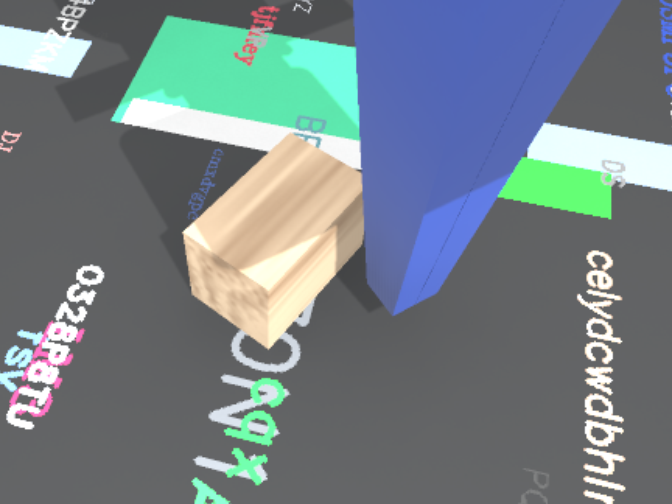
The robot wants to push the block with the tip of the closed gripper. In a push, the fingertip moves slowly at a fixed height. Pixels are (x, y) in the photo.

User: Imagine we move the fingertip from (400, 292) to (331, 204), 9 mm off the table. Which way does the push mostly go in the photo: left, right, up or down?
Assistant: up

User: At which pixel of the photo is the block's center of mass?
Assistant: (279, 238)

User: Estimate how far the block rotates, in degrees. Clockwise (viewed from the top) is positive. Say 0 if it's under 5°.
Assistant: -39
